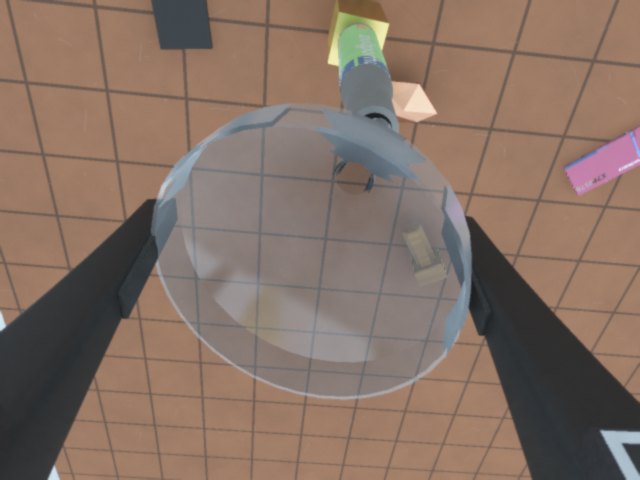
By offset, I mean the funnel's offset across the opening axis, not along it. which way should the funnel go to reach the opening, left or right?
left

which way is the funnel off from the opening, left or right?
right

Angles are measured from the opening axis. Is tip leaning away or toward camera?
away

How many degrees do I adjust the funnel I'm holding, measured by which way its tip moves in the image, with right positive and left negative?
-13°

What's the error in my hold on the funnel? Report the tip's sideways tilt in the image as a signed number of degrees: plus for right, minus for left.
13°

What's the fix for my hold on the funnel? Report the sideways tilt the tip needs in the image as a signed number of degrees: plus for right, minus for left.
-13°

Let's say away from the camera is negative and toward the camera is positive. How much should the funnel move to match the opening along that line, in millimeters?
-1 mm

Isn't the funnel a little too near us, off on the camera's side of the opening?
Yes

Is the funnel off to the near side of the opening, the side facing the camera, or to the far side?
near
